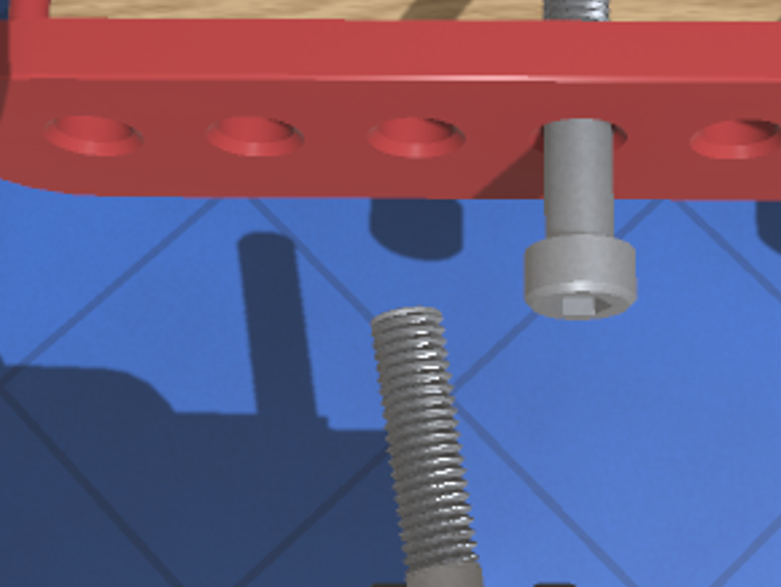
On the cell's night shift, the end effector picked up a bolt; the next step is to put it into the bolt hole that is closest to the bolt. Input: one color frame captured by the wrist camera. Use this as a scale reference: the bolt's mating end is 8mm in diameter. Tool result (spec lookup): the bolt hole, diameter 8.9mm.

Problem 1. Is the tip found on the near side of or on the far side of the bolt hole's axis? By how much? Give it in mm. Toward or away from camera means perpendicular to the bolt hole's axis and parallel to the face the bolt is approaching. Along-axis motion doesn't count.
near side, 5.3 mm
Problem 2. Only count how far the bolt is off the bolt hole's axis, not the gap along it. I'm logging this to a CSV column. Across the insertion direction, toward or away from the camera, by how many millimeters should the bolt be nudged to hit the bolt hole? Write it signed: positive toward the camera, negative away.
-5.3
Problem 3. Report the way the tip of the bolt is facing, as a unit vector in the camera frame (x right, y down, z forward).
[-0.15, -0.95, 0.26]
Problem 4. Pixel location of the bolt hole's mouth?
[416, 138]
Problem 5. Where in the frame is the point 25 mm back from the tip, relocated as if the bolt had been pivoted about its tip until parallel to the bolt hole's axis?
[401, 552]
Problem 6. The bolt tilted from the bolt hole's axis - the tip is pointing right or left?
left
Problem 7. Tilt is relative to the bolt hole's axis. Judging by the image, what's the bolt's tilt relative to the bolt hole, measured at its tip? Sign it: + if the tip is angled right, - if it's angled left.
-9°
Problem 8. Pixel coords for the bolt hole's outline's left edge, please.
[377, 137]
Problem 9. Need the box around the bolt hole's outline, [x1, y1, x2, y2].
[377, 122, 455, 153]
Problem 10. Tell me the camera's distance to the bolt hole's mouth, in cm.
16.9 cm
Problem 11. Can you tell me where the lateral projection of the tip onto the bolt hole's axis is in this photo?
[413, 331]
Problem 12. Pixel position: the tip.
[405, 317]
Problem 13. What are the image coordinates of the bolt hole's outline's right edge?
[455, 139]
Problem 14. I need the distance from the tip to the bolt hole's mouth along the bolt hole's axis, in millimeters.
22.9 mm
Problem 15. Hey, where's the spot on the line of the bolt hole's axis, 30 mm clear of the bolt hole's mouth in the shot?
[412, 393]
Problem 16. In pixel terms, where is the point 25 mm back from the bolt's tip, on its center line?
[440, 549]
